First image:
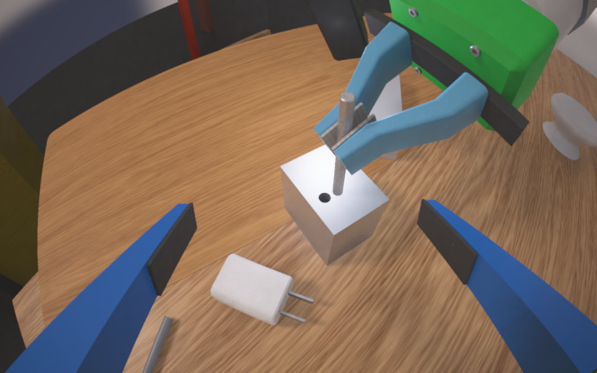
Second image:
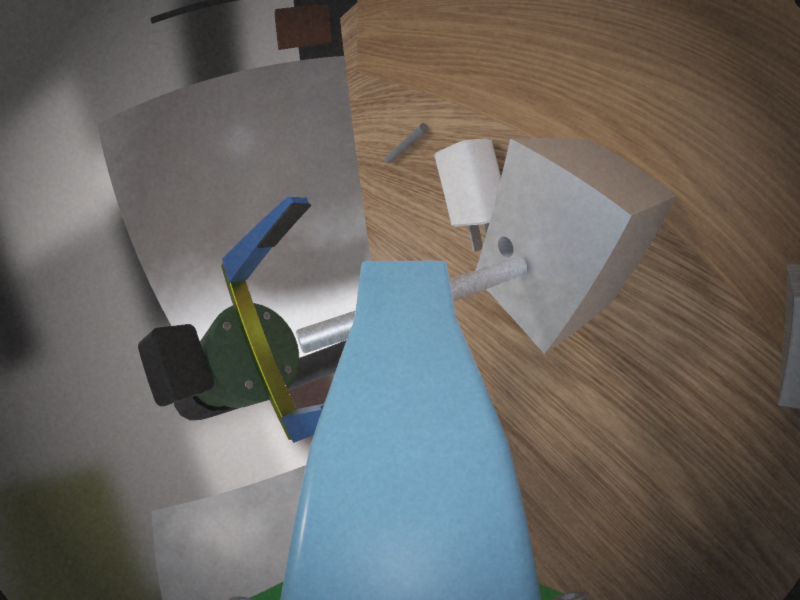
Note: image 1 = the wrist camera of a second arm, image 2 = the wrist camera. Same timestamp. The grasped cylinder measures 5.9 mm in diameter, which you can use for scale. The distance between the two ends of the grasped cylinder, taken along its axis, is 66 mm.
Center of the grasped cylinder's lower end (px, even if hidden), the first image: [337, 191]
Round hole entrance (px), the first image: [324, 197]
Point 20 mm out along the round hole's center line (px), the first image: [327, 174]
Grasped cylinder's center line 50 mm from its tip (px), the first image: [344, 126]
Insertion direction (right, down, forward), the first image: [0.02, 0.58, 0.82]
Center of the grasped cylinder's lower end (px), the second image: [521, 265]
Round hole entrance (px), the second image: [505, 247]
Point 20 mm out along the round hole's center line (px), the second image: [455, 264]
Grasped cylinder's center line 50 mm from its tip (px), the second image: [363, 320]
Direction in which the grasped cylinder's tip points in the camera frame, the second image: [0.91, -0.30, 0.29]
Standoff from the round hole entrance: 0.3 mm
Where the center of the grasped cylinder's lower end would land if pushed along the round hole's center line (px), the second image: [522, 265]
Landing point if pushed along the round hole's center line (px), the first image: [337, 192]
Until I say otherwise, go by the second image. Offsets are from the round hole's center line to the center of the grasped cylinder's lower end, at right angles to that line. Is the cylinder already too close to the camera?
Yes
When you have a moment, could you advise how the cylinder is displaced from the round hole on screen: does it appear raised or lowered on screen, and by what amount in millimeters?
Lowered, 6.9 mm
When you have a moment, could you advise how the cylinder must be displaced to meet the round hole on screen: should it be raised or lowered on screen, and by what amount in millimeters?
Raised, 6.9 mm
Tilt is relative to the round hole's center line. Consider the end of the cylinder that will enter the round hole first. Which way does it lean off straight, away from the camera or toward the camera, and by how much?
Toward the camera, 3°
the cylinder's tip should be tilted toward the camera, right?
no
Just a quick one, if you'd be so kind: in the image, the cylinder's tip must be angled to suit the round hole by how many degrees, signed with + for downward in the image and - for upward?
-2°
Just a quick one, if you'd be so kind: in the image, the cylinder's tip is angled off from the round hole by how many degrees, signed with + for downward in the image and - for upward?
+2°
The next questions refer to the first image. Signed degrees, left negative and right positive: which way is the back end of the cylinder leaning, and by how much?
-2°
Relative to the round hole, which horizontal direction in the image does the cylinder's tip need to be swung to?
Left
